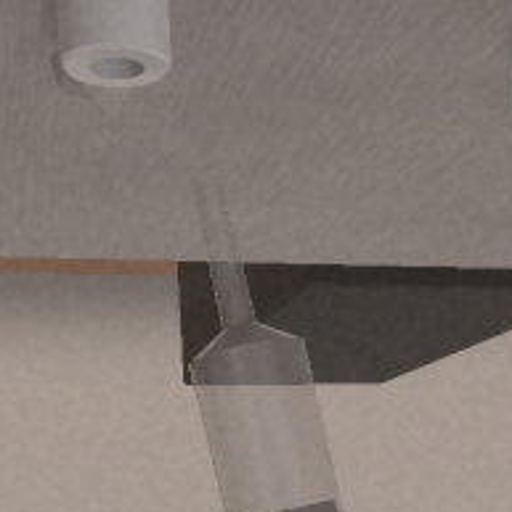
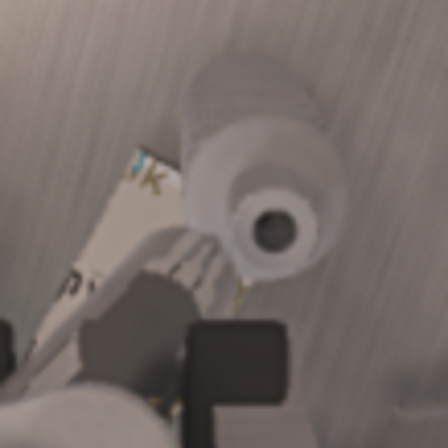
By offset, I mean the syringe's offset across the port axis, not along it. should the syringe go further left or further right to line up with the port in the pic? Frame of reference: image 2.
further right

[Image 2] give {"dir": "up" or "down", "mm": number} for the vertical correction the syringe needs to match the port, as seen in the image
{"dir": "down", "mm": 0.9}

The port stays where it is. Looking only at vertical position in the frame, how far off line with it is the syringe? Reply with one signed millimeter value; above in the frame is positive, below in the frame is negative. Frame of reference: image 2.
+0.9 mm

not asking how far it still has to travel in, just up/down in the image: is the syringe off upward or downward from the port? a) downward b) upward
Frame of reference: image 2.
b

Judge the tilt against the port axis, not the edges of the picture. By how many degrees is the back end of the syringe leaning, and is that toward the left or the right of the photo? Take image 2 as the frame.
11°, toward the left.
